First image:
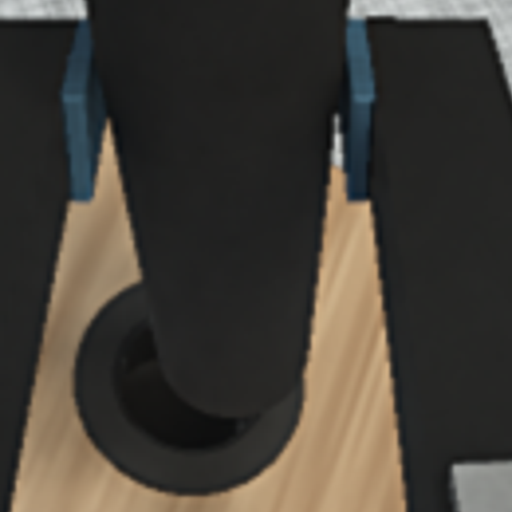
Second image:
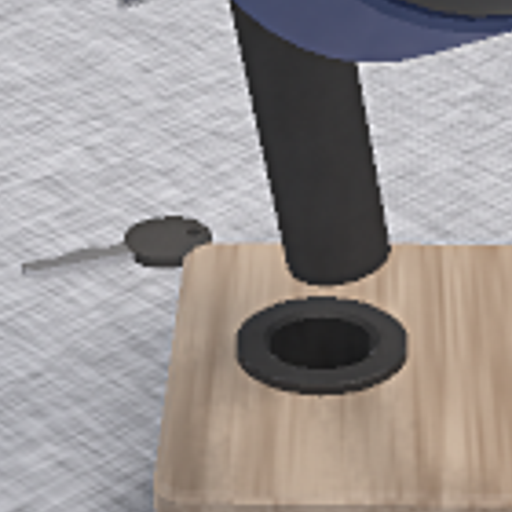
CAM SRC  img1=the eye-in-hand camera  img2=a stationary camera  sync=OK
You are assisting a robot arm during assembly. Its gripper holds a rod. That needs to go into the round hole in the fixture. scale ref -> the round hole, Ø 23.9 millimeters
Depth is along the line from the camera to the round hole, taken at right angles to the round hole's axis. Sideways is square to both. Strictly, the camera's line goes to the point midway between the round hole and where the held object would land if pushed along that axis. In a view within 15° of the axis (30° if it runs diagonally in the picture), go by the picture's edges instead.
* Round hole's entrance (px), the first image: (191, 379)
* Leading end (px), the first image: (233, 344)
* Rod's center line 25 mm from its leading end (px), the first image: (230, 284)
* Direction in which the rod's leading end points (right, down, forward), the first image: [0.00, 0.51, 0.86]
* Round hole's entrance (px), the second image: (321, 338)
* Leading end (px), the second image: (338, 256)
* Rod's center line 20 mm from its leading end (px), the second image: (323, 179)
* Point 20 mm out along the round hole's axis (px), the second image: (321, 261)
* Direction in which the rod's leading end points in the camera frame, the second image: [0.19, 0.76, 0.62]
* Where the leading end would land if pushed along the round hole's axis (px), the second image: (338, 338)
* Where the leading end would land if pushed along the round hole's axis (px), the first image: (212, 386)
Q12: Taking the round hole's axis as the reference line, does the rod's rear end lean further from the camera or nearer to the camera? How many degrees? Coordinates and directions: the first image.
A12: Nearer, 4.9°
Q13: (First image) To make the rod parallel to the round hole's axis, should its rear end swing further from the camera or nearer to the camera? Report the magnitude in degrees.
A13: Further, 4.9°
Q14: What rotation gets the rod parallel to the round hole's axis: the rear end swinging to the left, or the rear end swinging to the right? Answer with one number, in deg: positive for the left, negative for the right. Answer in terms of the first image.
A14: -9.5
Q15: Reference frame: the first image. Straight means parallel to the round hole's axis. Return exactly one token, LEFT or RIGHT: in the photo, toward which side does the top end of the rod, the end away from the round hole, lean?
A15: LEFT
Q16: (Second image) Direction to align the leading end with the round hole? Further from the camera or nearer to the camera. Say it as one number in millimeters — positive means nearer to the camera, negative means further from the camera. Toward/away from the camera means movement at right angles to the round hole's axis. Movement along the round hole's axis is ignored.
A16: 0.2
